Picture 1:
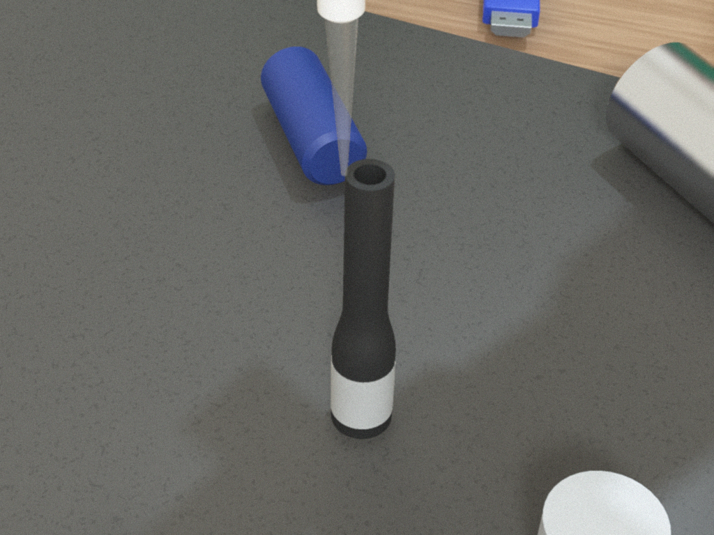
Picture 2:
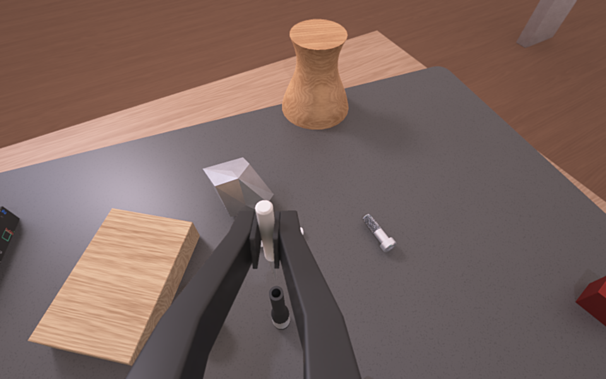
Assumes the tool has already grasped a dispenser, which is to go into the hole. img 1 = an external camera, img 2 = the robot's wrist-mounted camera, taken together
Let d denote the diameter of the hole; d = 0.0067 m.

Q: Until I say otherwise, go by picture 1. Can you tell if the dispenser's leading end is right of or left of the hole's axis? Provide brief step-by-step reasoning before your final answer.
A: Leading end at (344, 174), hole at (369, 174)
Gap along the axis ≈ 4.6 mm
Pushed straight in, it lands at (343, 191)
Its miss has a component of 25.5 px left
Scale that way ≈ 4.95 px/mm
Offset = 25.5 / 4.95 = 5.2 mm
Final answer: Left

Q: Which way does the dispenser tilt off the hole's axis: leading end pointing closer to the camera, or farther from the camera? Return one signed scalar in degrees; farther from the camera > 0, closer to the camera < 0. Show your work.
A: Leading end at (344, 174)
30 mm back along its center line: (341, 48)
If it were straight, that would be at (346, 45)
The difference has a component of 2.7 px closer to the camera
At about 3.12 px/mm, that's 2.7 / 3.12 = 0.9 mm
Its top leans asin(0.9 / 30) = 2° that way, so its leading end points farther from the camera
Final answer: 2

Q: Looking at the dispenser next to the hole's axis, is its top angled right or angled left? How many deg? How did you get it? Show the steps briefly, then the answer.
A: Leading end at (344, 174)
30 mm back along its center line: (341, 48)
If it were straight, that would be at (346, 45)
The difference has a component of 4.3 px left
At about 5.55 px/mm, that's 4.3 / 5.55 = 0.8 mm
Its top leans asin(0.8 / 30) = 2° that way, so its leading end points right
Final answer: Left, 2 degrees

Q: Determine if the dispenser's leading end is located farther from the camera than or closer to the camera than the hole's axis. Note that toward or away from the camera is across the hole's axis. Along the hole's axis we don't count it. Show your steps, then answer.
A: Picture 1: leading end at (344, 174), hole at (369, 174)
Picture 2: leading end at (275, 279), hole at (276, 293)
Let g be the gap along the axis, d the offset away from picture 1's camera, and s the offset to the right in picture 1
s ≈ -5.2 mm
In picture 1 it looks -0.1 mm out along the axis: 0.77 g + 0.64 d + 0.01 s = -0.1
In picture 2 it looks 8.6 mm out along the axis: 0.31 g - 0.82 d - 0.48 s = 8.6
Solving: g = 4.7 mm, d = -5.7 mm
Final answer: Closer

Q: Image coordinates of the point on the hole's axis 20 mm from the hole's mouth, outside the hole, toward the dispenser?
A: (372, 94)

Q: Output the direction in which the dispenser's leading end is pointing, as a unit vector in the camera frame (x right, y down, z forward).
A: [0.01, 0.70, 0.71]

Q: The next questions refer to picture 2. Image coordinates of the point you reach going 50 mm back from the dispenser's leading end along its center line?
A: (270, 245)

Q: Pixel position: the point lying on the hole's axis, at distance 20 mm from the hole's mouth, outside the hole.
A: (274, 283)

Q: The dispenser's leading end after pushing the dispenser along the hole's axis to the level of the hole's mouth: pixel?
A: (276, 282)
